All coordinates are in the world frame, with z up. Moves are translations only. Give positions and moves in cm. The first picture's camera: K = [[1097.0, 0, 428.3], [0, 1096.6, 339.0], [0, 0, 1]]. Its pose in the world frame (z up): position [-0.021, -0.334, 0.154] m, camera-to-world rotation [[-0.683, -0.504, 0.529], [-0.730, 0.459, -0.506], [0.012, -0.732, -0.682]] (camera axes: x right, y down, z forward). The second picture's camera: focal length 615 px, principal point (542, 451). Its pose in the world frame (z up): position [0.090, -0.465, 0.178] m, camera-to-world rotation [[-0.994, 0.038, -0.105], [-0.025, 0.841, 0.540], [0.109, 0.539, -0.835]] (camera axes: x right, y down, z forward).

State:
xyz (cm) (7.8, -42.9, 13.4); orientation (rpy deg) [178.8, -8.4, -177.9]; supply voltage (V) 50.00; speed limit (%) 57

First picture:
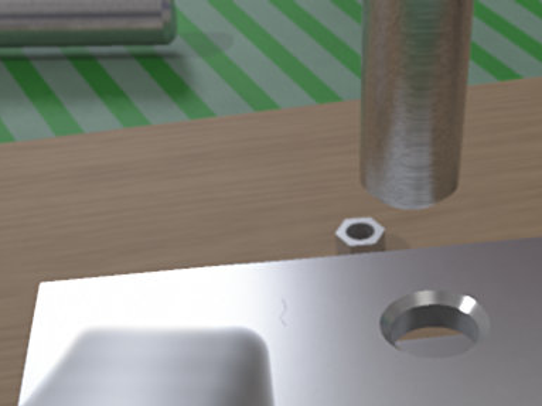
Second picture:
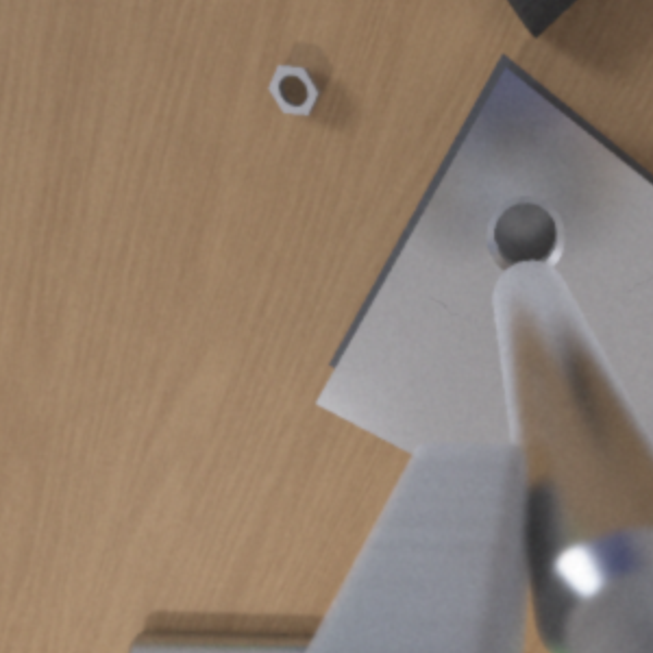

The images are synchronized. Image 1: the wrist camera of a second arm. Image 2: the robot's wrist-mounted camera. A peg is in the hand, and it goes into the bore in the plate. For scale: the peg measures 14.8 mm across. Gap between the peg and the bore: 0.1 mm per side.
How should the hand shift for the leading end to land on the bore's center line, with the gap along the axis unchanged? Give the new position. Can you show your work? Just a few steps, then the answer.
Now at (7.8, -42.9, 13.4)
Move by (0.0, -0.6, 0.0)
x: 7.8 + 0.0 = 7.8
y: -42.9 - 0.6 = -43.5
z: 13.4 + 0.0 = 13.4
So: (7.8, -43.5, 13.4)
